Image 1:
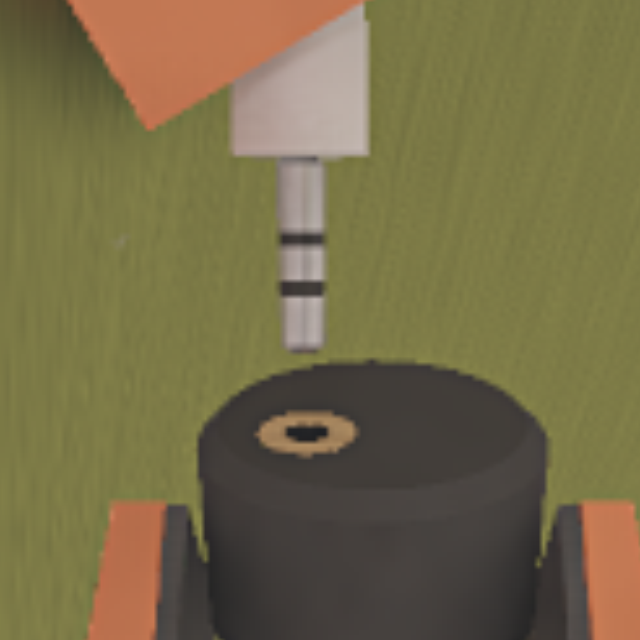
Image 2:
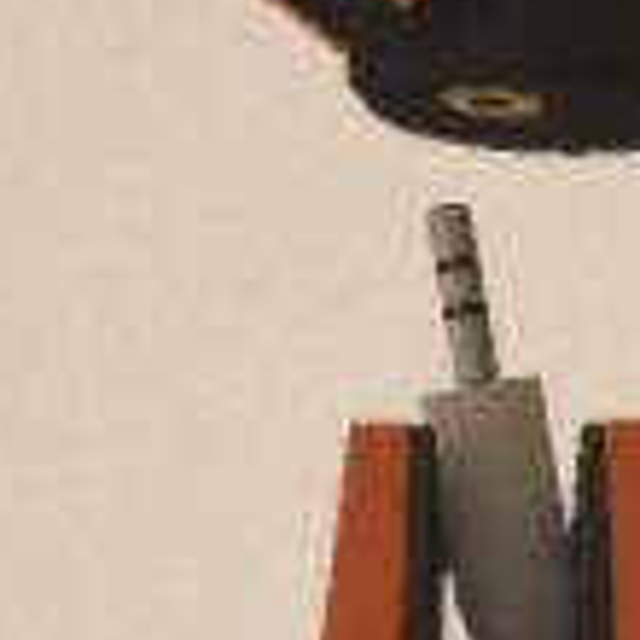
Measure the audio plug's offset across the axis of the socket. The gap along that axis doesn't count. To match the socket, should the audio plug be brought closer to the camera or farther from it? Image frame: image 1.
Farther

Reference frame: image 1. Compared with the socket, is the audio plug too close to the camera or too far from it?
Too close

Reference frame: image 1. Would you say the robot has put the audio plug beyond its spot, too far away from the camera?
No

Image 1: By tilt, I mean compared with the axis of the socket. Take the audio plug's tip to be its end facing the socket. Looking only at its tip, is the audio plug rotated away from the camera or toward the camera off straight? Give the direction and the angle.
Toward the camera, 14°
